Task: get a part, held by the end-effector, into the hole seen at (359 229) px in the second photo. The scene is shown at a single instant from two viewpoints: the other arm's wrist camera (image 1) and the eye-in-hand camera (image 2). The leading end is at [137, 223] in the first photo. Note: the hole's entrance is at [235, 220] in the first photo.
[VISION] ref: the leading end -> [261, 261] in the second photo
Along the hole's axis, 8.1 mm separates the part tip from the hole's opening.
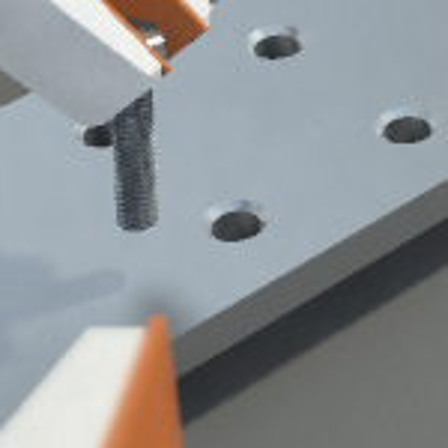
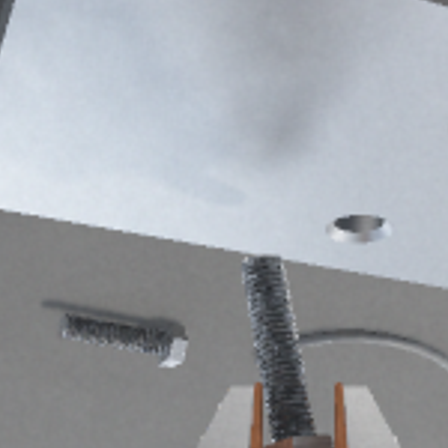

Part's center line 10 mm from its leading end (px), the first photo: [134, 161]
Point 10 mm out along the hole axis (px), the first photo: [227, 167]
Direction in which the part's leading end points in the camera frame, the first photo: [-0.06, 0.88, 0.47]
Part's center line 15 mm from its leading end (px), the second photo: [280, 365]
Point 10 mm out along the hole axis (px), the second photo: [360, 293]
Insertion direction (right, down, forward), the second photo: [0.00, -0.95, 0.32]
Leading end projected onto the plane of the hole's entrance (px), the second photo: [262, 208]
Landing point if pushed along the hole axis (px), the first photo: [145, 266]
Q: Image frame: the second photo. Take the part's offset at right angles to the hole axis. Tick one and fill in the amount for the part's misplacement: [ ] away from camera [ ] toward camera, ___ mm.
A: Toward camera, 7.4 mm
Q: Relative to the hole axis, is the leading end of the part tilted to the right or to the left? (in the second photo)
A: Left
